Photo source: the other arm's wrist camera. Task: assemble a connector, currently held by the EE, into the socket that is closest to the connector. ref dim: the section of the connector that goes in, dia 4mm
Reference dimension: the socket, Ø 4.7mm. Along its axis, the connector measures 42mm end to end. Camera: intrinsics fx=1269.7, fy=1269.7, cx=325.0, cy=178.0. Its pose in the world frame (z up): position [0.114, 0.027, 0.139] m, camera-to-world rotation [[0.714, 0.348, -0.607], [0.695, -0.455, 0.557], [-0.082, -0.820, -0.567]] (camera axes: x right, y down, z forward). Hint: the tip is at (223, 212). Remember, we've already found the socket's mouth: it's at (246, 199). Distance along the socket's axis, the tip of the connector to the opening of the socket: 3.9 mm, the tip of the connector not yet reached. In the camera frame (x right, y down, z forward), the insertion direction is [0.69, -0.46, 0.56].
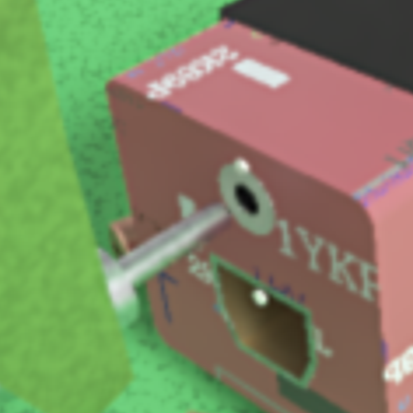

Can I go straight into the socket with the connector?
Yes. It's lined up and straight, so push it straight in.
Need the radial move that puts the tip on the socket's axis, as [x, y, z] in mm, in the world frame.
[0.0, 0.0, -0.2]
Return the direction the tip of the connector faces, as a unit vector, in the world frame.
[0.00, 1.00, 0.00]
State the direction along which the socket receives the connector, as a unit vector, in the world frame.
[0.00, 1.00, 0.00]
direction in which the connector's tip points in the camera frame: [0.69, -0.45, 0.56]
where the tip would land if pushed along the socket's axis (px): (246, 198)
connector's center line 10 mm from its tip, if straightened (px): (162, 251)
